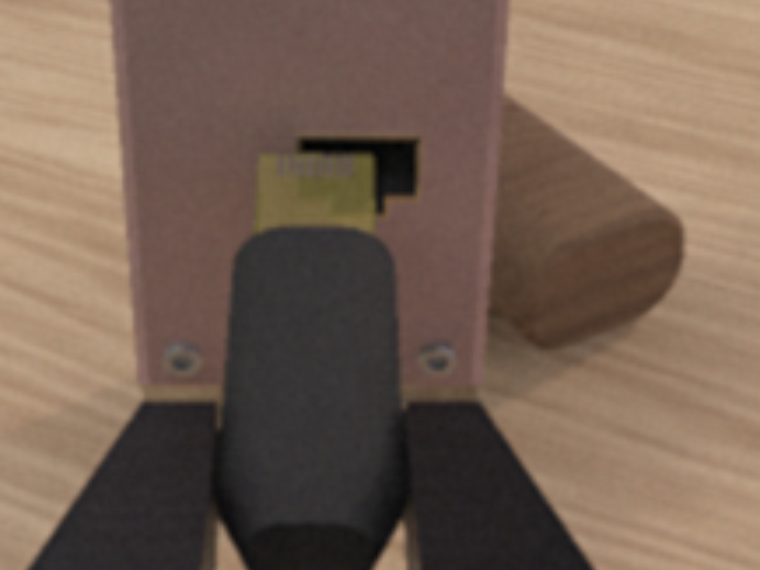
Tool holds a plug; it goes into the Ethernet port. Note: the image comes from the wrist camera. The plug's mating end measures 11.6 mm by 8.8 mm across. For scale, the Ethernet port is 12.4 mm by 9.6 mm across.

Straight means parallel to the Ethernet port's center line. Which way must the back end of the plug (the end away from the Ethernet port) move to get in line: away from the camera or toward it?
Toward it
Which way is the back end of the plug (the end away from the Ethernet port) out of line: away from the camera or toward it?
Away from the camera
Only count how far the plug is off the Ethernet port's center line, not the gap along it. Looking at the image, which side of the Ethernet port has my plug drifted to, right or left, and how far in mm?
Left, 4.5 mm
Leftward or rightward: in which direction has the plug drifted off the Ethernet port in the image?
Leftward
